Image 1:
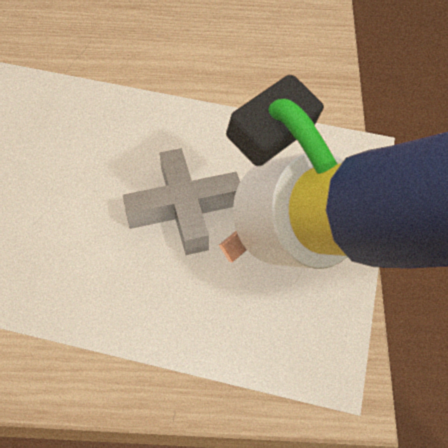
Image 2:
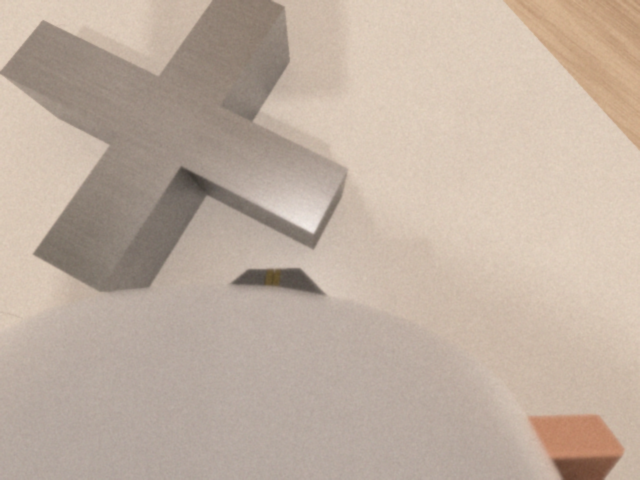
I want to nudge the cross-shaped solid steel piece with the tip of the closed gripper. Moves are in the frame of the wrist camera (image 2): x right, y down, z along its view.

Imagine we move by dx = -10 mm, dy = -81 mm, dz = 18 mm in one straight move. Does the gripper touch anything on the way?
Yes.

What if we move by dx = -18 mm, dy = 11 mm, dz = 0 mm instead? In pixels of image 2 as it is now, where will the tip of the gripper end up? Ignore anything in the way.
(208, 325)
